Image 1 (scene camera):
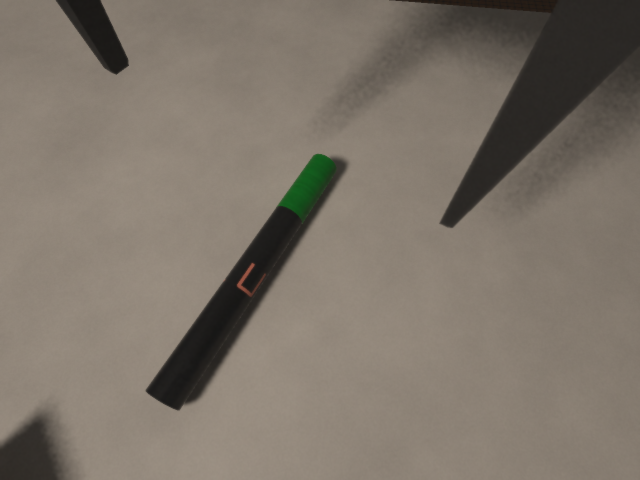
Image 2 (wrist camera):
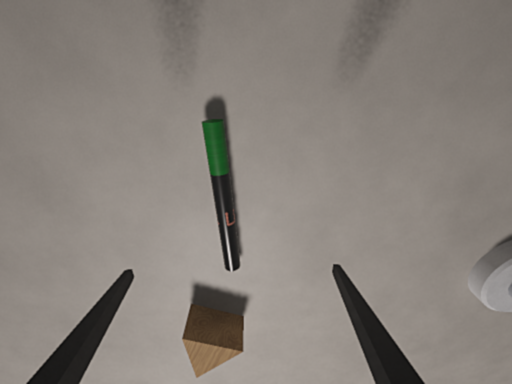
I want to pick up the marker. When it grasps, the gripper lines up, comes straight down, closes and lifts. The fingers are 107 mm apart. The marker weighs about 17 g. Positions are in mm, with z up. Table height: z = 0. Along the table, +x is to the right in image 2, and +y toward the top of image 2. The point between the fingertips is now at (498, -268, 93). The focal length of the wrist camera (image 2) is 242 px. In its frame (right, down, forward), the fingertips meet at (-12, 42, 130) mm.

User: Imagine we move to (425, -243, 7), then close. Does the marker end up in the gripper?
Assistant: No
